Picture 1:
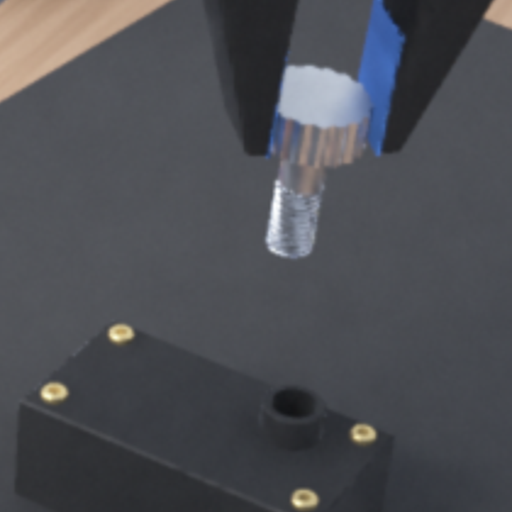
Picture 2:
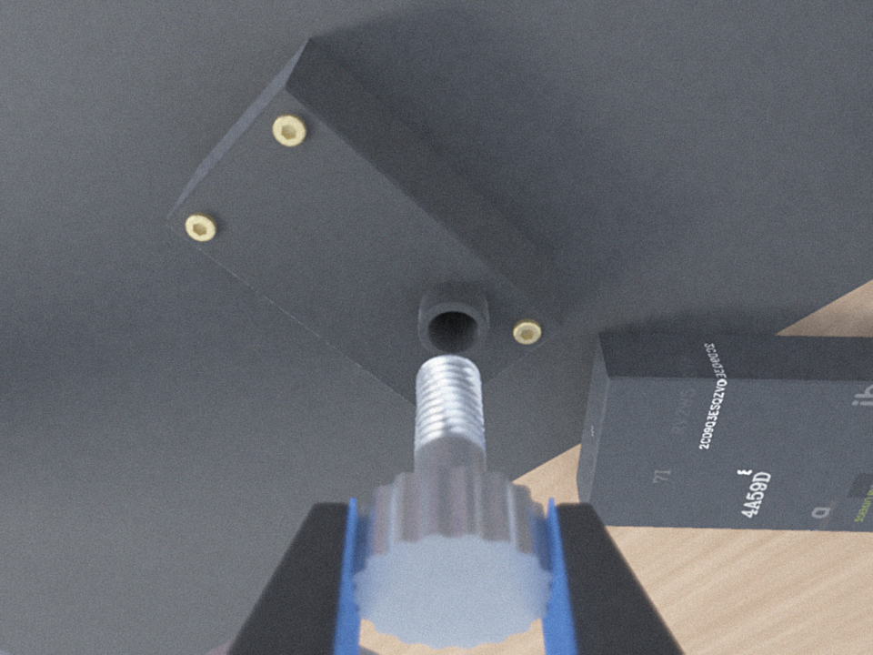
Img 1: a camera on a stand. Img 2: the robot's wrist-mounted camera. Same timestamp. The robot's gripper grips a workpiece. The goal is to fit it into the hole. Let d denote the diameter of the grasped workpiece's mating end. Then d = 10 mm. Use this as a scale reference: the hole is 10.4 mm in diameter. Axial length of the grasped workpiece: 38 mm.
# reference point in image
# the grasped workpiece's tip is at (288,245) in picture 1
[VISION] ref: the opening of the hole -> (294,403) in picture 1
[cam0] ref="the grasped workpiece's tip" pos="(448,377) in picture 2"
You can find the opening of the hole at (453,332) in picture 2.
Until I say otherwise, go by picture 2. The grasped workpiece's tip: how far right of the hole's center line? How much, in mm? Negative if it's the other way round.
-0.6
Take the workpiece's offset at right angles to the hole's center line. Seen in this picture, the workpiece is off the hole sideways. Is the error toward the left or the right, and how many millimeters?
Toward the left, 0.6 mm
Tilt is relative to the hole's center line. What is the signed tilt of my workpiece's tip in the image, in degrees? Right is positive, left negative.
-2°
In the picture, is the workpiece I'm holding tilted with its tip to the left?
Yes
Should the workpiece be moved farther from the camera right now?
Yes
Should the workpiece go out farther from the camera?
Yes
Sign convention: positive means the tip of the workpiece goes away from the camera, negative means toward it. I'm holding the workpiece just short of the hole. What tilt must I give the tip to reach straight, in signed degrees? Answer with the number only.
2
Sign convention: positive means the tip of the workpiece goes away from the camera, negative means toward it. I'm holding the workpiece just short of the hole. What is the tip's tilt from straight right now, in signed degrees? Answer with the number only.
-2
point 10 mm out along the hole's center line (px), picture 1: (299,366)
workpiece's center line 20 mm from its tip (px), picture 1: (303,168)
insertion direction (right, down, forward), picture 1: [-0.13, 0.81, 0.58]
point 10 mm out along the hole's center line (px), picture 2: (452,364)
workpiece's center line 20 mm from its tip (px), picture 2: (450,478)
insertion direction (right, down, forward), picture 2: [0.03, -0.60, 0.80]
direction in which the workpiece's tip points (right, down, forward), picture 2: [0.00, -0.63, 0.78]
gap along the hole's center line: 31.2 mm
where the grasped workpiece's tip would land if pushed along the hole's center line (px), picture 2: (451,267)
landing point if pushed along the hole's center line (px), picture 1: (273,362)
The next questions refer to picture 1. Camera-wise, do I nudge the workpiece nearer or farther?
nearer
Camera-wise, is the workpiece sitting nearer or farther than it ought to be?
farther
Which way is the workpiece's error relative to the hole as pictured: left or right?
Left
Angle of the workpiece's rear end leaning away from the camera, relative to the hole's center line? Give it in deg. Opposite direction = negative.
-1
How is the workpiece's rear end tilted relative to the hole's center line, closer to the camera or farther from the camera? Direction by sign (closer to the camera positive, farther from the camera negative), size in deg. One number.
+1
